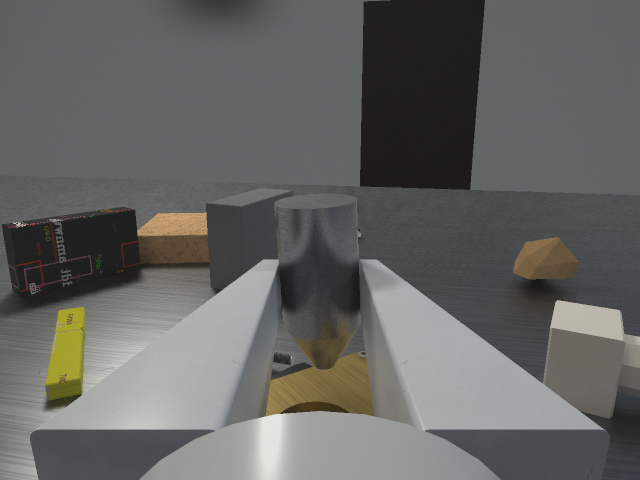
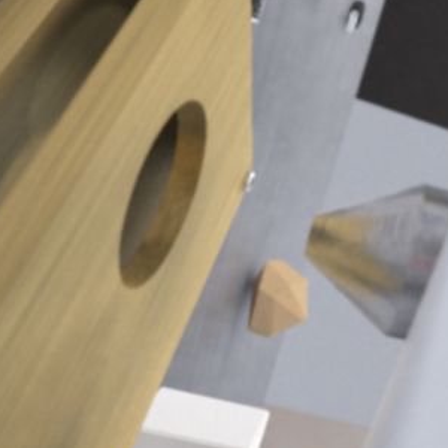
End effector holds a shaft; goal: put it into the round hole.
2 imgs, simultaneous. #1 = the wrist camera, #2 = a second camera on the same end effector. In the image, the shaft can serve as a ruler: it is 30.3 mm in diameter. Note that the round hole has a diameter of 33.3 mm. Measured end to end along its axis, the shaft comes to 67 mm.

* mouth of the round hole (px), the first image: (315, 425)
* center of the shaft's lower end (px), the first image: (324, 364)
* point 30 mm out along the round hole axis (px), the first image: (314, 357)
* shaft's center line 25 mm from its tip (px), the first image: (321, 306)
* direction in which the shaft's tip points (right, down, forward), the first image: [0.05, 0.97, 0.26]
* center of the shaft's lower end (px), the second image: (310, 235)
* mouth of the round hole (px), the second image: (167, 194)
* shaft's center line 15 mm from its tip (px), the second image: (388, 254)
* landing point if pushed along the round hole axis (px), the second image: (179, 197)
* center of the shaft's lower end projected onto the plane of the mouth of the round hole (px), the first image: (324, 416)

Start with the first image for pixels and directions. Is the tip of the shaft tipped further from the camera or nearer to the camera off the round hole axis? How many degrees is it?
0°

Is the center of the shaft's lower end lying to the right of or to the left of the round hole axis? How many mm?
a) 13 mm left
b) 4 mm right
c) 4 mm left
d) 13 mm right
b

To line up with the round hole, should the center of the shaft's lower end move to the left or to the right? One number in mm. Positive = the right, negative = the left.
-4

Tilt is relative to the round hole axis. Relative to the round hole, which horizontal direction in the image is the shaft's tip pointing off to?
Right

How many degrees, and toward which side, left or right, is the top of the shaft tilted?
3 degrees, left

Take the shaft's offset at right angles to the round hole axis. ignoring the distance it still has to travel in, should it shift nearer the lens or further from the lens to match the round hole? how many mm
nearer the lens, 6 mm

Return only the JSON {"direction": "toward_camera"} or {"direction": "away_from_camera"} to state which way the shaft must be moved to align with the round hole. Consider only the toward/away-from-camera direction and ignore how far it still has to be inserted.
{"direction": "toward_camera"}

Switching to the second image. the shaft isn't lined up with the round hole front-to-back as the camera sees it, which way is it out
back, away from the camera

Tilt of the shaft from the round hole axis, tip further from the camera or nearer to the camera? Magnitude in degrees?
2° further

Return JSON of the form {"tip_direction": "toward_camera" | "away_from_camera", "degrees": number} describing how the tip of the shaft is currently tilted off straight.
{"tip_direction": "away_from_camera", "degrees": 2}
